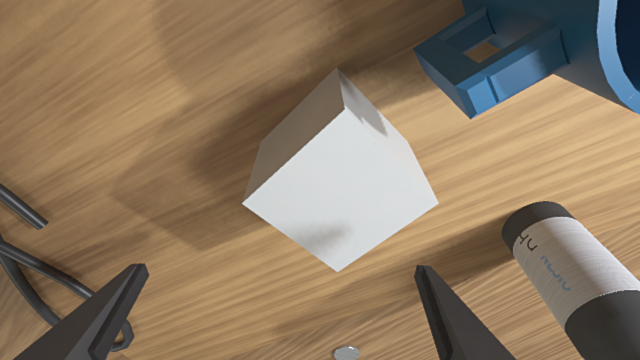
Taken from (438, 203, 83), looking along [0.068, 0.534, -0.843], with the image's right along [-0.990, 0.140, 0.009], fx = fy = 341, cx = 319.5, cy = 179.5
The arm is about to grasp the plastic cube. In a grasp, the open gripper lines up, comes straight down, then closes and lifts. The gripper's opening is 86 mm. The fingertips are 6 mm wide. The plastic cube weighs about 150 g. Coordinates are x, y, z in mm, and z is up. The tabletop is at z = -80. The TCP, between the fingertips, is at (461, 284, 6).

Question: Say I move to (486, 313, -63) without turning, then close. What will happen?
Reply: A finger hits the plastic cube on the way in.

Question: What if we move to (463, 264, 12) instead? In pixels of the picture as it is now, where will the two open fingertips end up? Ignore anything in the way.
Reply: (101, 236) and (414, 238)

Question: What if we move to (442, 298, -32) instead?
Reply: (240, 219) and (438, 221)

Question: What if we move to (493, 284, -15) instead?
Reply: (92, 234) and (319, 236)

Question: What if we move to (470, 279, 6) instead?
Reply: (114, 258) and (387, 260)
